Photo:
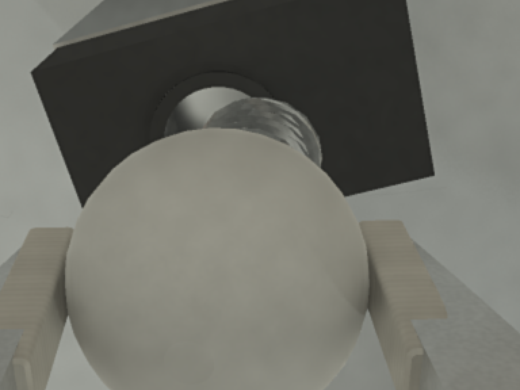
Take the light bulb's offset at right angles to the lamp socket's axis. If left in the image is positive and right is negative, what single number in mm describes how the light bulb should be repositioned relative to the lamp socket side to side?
+9 mm
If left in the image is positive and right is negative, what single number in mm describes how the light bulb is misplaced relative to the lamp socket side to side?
-9 mm
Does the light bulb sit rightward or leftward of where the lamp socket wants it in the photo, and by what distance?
Rightward, 9 mm
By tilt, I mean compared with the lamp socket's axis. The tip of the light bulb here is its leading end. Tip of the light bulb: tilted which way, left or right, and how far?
7.1° to the right
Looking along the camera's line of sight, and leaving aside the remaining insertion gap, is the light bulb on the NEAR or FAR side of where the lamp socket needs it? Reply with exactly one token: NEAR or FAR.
NEAR
